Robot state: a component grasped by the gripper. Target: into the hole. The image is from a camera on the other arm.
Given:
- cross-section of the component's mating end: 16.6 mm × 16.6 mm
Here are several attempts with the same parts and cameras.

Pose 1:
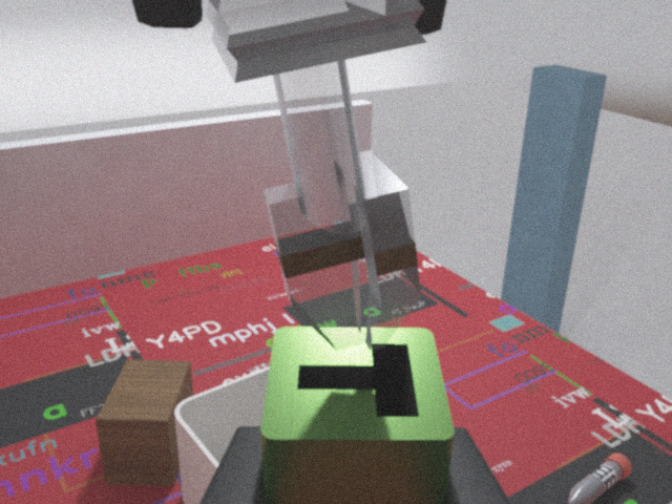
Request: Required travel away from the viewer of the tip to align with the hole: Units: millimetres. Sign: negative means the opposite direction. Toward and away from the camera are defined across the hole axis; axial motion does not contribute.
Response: -3.3
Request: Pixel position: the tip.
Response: (356, 341)
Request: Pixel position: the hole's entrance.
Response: (355, 377)

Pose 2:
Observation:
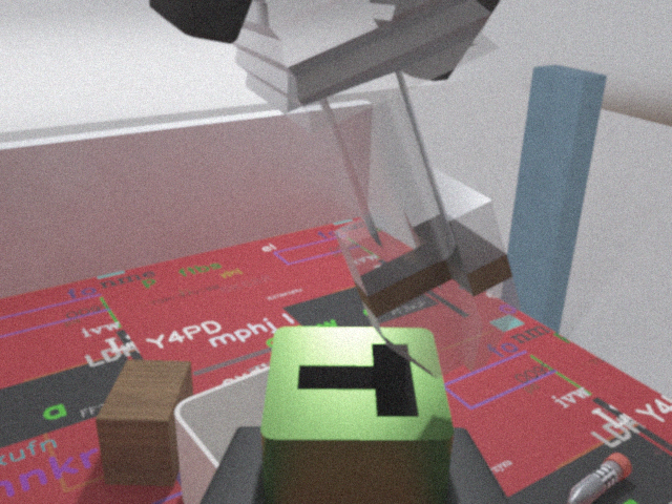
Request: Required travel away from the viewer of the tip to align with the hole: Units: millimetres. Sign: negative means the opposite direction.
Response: 0.4
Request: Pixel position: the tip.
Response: (453, 364)
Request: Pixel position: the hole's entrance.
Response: (355, 377)

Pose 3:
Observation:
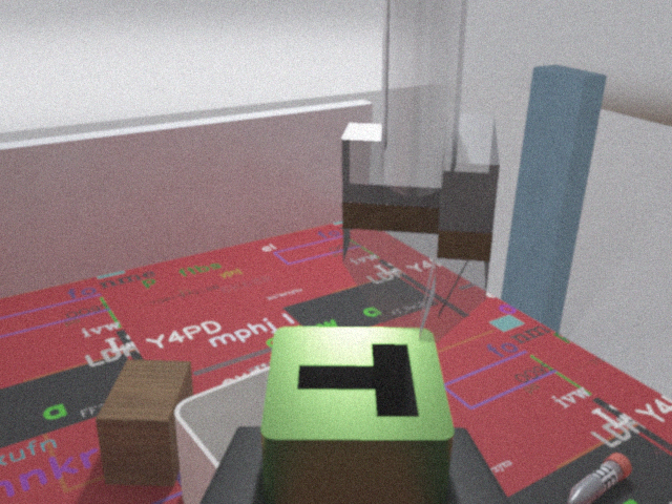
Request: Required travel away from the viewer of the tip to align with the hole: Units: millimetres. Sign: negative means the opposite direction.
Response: 6.3
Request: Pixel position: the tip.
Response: (411, 325)
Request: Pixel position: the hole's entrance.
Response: (355, 377)

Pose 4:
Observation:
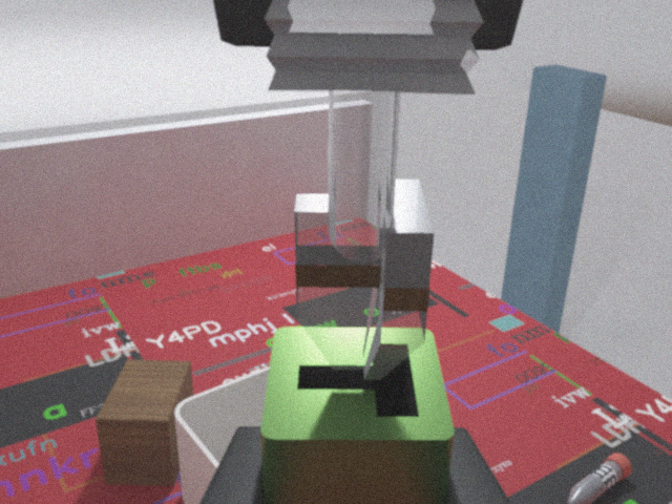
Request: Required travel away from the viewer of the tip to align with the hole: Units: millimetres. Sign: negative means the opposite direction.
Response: 0.0
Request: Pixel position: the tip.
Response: (355, 364)
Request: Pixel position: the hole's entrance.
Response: (355, 377)

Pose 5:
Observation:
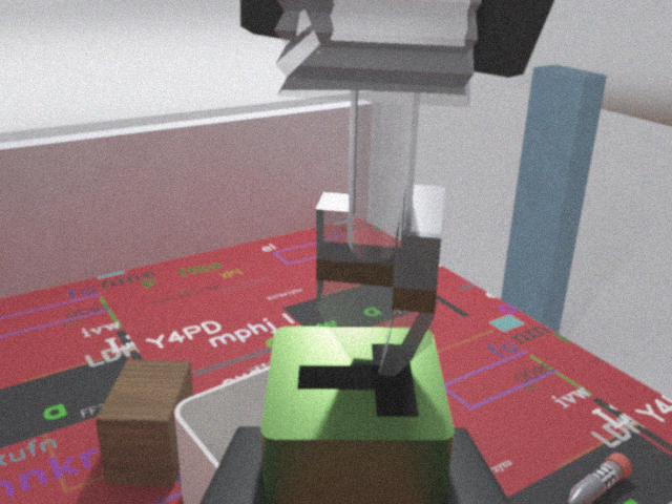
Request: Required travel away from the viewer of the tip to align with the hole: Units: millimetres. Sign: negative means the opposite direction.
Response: -3.9
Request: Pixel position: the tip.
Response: (374, 359)
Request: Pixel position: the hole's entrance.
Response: (355, 377)
